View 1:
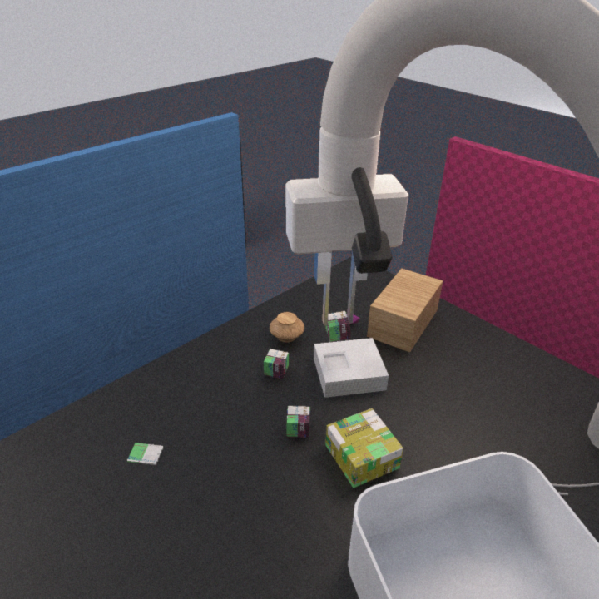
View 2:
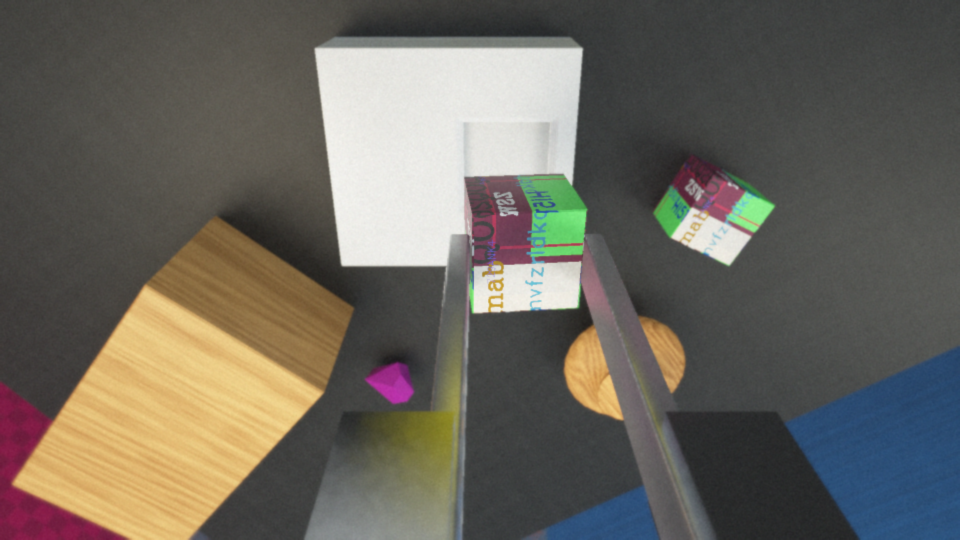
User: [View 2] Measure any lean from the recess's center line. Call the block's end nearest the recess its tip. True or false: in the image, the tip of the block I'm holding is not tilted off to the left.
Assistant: False
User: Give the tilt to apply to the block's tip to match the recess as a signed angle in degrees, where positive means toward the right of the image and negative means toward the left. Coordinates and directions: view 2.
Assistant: +6°
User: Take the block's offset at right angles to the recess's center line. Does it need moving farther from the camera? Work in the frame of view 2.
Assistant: No.
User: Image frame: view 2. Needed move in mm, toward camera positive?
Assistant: 0.8 mm
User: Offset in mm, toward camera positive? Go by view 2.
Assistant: -0.8 mm
